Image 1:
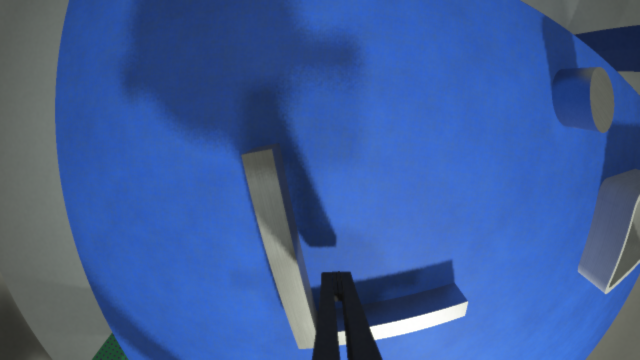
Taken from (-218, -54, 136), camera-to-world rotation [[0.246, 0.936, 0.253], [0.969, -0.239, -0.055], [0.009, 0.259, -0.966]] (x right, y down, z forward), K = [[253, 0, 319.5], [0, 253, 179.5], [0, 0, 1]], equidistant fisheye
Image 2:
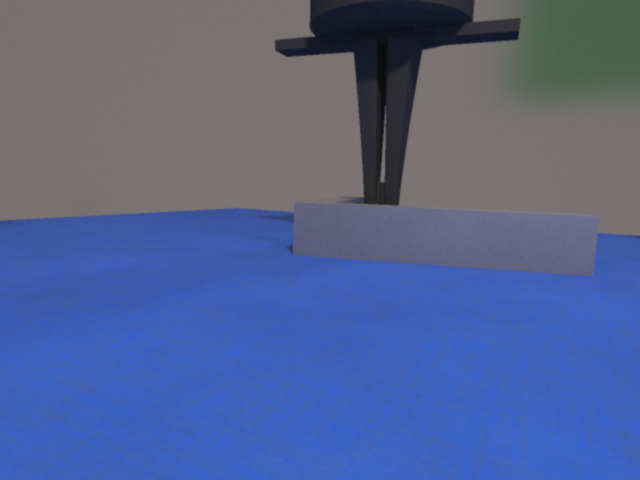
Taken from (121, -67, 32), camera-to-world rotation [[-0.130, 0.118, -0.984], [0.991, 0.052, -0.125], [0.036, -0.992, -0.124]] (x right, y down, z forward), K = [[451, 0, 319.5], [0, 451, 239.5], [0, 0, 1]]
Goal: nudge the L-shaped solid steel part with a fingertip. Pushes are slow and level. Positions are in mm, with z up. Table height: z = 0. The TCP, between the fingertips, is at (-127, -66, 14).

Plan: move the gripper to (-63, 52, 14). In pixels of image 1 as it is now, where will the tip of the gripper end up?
(496, 292)

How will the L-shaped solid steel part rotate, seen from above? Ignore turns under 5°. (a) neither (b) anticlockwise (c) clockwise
a

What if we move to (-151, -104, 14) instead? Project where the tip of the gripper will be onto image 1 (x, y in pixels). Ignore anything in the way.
(262, 255)
